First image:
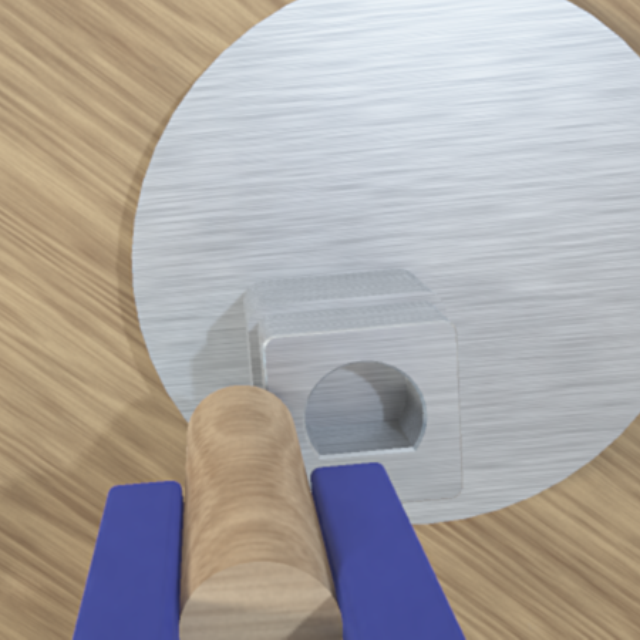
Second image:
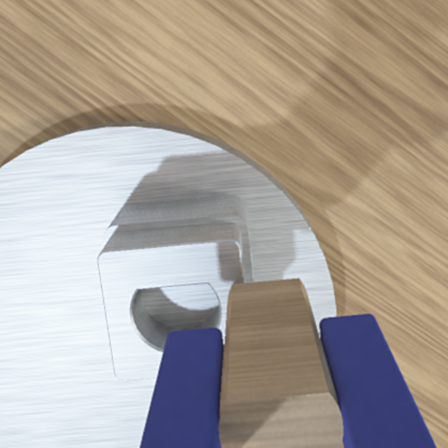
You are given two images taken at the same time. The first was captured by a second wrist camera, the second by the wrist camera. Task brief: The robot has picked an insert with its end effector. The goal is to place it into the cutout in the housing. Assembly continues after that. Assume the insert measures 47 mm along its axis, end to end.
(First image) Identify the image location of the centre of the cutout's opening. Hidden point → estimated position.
(364, 419)

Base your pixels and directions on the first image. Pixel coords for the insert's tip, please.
(241, 434)

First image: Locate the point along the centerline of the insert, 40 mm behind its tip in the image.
(256, 592)

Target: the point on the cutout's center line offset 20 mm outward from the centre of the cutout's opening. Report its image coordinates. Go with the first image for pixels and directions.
(392, 476)

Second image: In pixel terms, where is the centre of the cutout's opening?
(175, 312)

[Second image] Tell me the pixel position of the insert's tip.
(267, 303)

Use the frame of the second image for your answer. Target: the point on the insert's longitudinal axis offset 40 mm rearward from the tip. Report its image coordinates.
(278, 404)

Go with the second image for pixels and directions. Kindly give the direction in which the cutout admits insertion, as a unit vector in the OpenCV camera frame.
[0.01, -0.17, 0.99]

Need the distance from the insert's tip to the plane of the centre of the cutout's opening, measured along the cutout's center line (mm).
0.5 mm

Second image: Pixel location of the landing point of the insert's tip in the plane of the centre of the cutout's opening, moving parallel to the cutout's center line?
(267, 302)

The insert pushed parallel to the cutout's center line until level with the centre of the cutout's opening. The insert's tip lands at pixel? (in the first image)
(241, 433)

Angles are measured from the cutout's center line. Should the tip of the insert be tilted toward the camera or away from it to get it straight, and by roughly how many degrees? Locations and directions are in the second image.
Toward the camera, 3°

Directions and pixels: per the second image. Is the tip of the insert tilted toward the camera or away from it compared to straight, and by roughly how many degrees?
Away from the camera, 3°

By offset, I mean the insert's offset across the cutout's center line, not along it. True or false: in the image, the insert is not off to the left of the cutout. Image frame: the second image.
True

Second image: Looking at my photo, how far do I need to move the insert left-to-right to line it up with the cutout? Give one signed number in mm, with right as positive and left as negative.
-23.2 mm

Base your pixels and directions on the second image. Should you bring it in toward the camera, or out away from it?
Out away from it

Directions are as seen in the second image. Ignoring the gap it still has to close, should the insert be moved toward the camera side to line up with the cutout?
No
